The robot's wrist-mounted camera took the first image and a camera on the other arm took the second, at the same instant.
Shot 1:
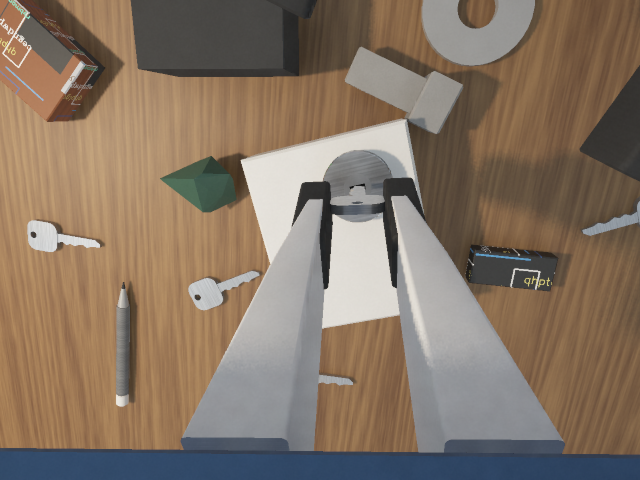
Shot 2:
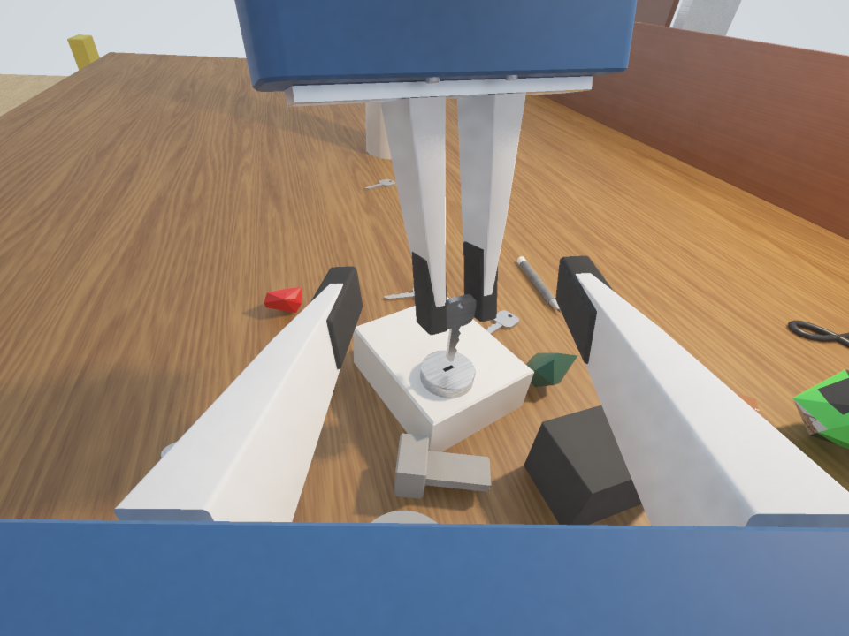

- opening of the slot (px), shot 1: (357, 187)
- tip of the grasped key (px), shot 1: (356, 188)
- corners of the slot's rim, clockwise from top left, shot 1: (349, 186), (364, 183), (365, 189), (350, 192)
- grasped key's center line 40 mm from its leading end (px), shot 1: (357, 206)
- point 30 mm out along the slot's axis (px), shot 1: (356, 201)
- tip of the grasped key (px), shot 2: (451, 360)
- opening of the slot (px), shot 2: (448, 368)
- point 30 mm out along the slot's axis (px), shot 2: (455, 329)
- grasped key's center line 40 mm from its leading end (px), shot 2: (459, 305)
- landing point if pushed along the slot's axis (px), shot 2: (449, 369)
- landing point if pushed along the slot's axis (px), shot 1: (357, 185)
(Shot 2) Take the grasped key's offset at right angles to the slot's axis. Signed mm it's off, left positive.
-0.7 mm
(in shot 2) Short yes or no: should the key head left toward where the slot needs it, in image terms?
Yes
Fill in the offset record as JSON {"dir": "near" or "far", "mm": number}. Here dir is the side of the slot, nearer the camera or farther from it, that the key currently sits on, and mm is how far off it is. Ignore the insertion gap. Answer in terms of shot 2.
{"dir": "near", "mm": 0.7}
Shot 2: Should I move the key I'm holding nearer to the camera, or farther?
I should move it farther.
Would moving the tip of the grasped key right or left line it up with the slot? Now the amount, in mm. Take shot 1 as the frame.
right, 0.3 mm
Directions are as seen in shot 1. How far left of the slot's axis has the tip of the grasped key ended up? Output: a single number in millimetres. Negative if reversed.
0.3
